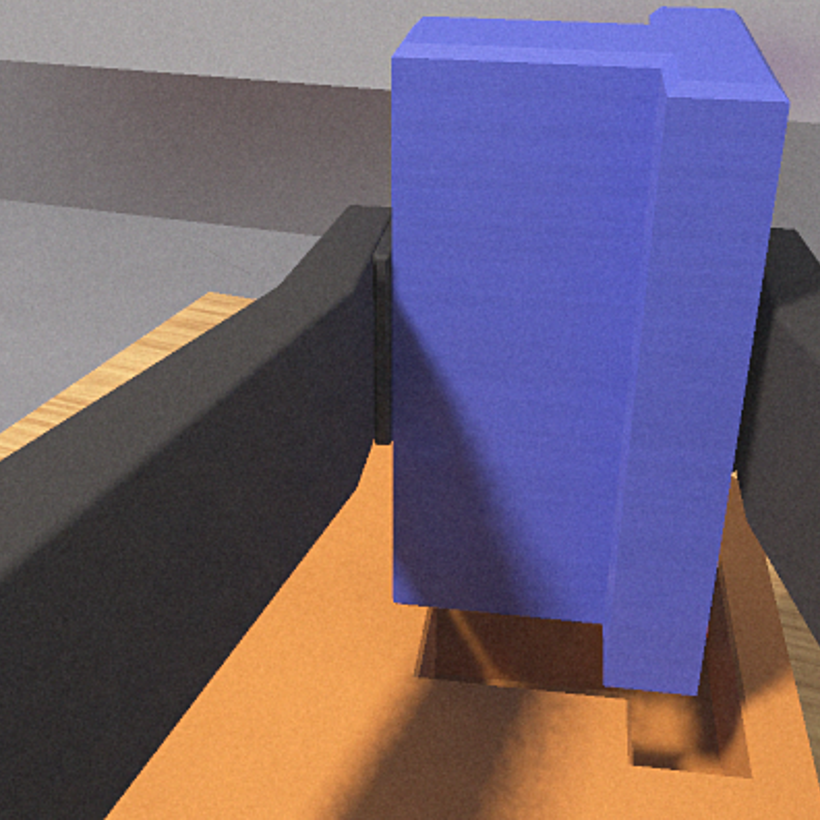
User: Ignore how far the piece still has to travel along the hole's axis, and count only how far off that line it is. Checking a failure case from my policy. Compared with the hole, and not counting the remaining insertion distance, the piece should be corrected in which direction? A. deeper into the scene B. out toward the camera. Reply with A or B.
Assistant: B
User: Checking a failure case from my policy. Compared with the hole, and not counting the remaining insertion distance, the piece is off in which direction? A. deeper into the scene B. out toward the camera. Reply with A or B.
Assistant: A
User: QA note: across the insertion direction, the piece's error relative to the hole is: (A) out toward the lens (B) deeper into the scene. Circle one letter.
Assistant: B
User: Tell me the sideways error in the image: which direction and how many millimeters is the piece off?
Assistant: Left, 5.3 mm
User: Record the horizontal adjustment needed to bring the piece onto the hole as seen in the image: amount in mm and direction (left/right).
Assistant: 5.3 mm right
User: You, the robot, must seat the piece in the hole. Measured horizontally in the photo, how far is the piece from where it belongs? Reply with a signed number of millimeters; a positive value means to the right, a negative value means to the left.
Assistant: -5.3 mm
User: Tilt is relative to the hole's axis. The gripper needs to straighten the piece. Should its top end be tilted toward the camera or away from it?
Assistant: away
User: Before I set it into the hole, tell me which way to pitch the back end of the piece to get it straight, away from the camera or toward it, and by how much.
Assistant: Away from the camera by 2°
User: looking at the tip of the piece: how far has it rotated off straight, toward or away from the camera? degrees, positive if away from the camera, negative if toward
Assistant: +2°
